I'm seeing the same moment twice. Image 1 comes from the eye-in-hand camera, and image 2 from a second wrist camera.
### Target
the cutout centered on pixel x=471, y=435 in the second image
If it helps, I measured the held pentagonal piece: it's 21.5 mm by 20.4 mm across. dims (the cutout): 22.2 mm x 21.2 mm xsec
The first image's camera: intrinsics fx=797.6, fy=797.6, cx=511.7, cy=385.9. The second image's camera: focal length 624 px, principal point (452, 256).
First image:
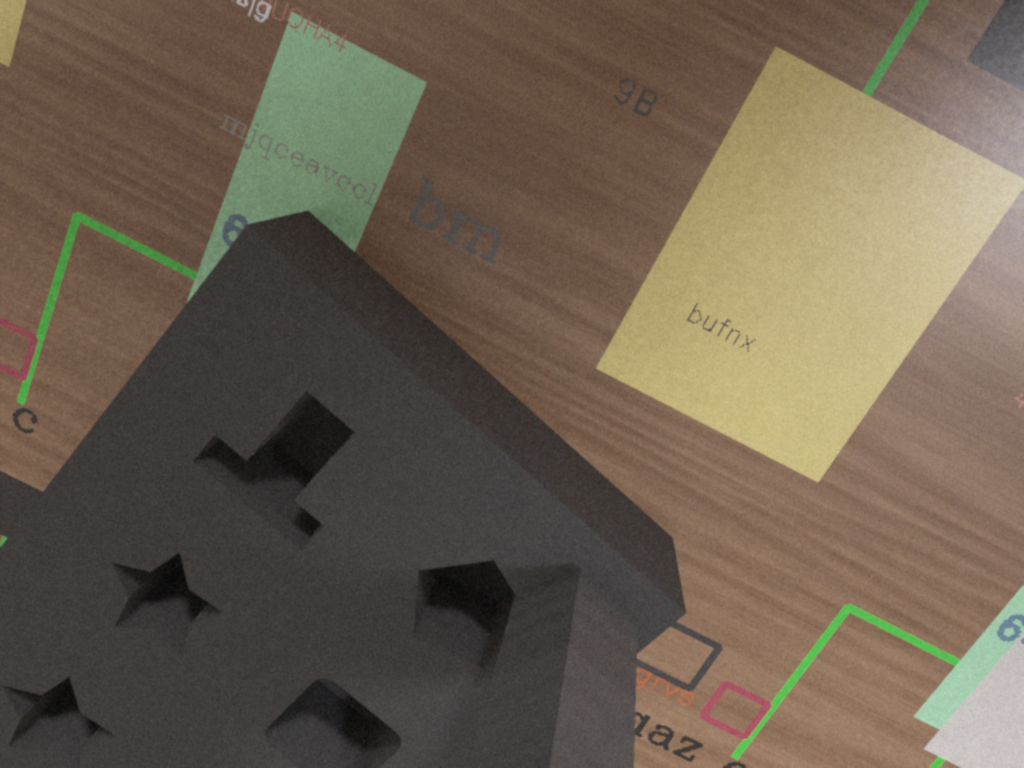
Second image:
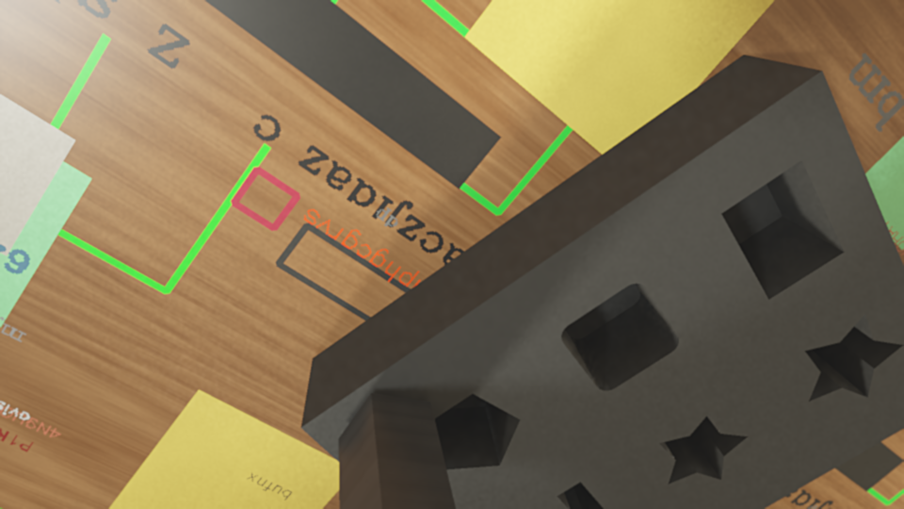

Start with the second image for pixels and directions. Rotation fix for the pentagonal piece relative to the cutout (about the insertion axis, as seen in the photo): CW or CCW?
CW
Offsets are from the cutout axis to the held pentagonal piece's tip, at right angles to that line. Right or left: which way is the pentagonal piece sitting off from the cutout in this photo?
left
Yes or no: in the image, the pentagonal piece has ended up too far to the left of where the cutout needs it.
Yes
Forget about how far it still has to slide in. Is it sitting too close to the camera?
Yes
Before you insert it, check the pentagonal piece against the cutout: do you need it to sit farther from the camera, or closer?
Farther
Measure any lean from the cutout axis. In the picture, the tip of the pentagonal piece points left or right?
left
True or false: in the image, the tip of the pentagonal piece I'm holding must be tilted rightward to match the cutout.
True
